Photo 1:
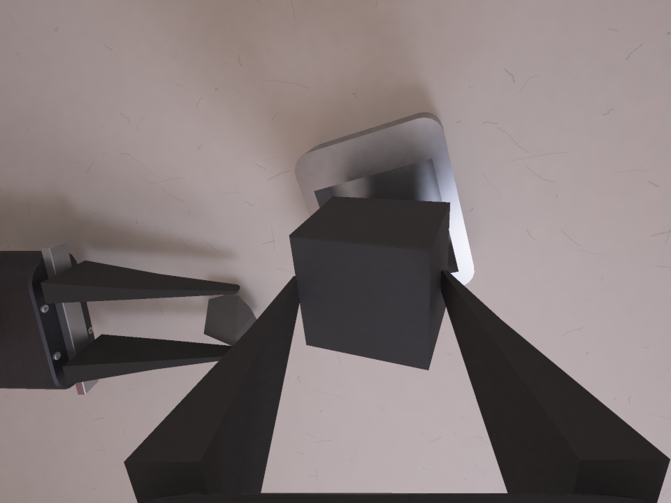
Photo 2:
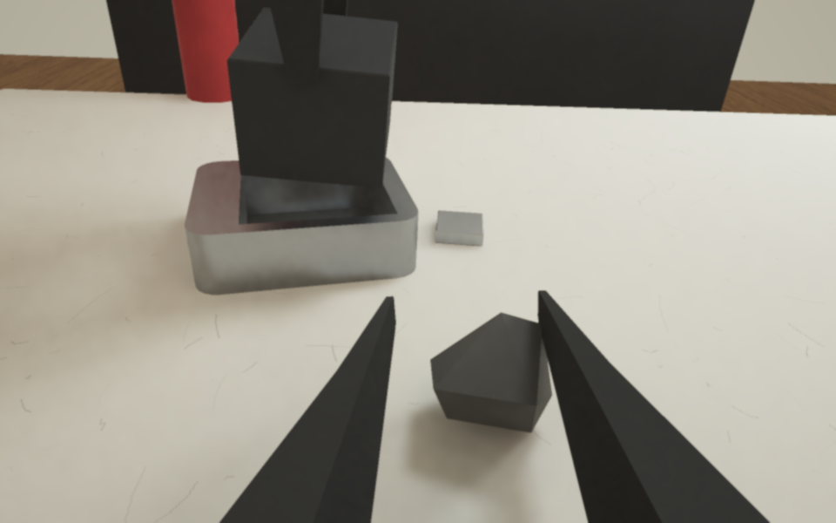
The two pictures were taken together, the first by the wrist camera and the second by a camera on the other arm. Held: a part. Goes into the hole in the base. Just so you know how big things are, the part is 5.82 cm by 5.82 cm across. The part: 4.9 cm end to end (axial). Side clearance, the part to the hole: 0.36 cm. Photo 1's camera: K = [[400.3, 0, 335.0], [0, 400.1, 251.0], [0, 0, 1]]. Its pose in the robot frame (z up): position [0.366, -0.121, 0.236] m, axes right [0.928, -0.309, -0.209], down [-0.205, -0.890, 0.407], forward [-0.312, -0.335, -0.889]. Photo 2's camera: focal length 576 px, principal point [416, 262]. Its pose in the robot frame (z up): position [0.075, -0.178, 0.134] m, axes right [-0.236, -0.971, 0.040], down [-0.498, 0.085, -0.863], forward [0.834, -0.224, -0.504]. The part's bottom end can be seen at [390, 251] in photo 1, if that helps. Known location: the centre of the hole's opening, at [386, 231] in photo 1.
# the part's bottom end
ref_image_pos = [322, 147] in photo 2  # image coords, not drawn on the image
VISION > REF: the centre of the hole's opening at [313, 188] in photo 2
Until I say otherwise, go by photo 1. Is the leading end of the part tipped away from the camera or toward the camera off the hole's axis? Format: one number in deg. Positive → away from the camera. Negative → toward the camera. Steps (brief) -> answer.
Leading end at [390, 251]
30 mm back along its center line: [372, 281]
If it were straight, that would be at [384, 279]
The difference has a component of 5.8 px away from the camera
At about 1.93 px/mm, that's 5.8 / 1.93 = 3.0 mm
Its rear end leans asin(3.0 / 30) = 6° that way, so its leading end points toward the camera
=> -6
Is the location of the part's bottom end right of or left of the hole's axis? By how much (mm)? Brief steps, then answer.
Leading end at [390, 251], hole at [386, 231]
Gap along the axis ≈ 18.4 mm
Pushed straight in, it lands at [393, 238]
Its miss has a component of 8.1 px right
Scale that way ≈ 1.81 px/mm
Offset = 8.1 / 1.81 = 4.5 mm
=> Right, 4.5 mm
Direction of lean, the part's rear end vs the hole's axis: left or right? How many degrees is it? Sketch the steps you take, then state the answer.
Leading end at [390, 251]
30 mm back along its center line: [372, 281]
If it were straight, that would be at [384, 279]
The difference has a component of 10.9 px left
At about 2.22 px/mm, that's 10.9 / 2.22 = 4.9 mm
Its rear end leans asin(4.9 / 30) = 9° that way, so its leading end points right
=> Left, 9°
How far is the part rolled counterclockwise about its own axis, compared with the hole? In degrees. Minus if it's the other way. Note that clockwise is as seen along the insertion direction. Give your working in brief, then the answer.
Across its leading end, its midline runs from [339, 246] to [446, 257]
Matched to the hole, that would run from [342, 258] to [445, 244]
So it's rolled about 14° clockwise
=> -14
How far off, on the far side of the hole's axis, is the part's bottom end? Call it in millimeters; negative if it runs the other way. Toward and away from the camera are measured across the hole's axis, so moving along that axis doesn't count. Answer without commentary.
+3.2
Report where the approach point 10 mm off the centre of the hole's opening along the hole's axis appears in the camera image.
[384, 238]
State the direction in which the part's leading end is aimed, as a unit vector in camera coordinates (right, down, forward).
[0.38, -0.45, 0.81]
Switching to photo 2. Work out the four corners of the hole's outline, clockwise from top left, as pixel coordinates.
[241, 166], [371, 159], [397, 213], [238, 224]
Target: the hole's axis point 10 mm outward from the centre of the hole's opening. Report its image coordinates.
[312, 167]
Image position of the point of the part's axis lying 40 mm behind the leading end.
[321, 60]
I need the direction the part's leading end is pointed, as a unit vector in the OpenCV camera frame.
[-0.10, 0.75, 0.65]
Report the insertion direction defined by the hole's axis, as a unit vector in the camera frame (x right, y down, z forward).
[-0.04, 0.86, 0.50]
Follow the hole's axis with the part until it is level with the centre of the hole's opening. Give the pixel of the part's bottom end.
[323, 185]
